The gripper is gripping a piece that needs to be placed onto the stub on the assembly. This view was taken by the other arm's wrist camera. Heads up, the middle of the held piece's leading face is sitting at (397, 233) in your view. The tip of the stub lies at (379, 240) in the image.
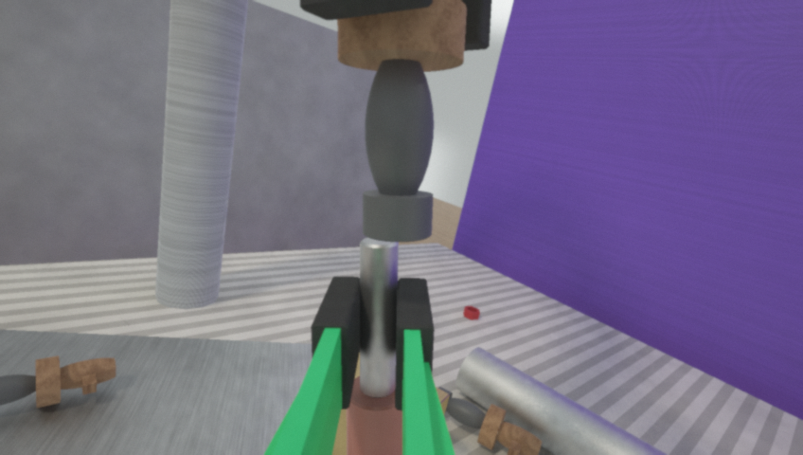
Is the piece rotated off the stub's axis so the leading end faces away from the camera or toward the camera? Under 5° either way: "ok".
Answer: ok
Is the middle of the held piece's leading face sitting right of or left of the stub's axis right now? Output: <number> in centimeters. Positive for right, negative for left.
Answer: 0.41
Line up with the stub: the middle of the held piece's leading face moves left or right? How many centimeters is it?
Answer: left, 0.41 cm
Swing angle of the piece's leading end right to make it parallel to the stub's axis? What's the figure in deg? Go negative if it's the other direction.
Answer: 0.0
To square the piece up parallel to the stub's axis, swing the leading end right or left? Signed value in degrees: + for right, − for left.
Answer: 0.0
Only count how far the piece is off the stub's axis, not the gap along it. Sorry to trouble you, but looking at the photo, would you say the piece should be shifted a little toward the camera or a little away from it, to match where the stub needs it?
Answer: away
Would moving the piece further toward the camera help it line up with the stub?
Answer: No
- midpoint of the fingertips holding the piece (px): (409, 32)
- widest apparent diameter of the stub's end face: 34 px
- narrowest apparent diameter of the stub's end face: 8 px
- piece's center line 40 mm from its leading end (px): (401, 34)
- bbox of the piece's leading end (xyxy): [362, 226, 431, 242]
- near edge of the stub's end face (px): (379, 245)
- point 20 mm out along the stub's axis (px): (380, 160)
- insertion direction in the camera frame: [-0.02, 0.98, 0.22]
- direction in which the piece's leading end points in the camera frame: [-0.02, 0.98, 0.22]
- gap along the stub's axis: 0.52 cm
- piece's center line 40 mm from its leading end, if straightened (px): (401, 34)
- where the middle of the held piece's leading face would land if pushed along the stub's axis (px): (396, 257)
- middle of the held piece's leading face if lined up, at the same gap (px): (379, 220)
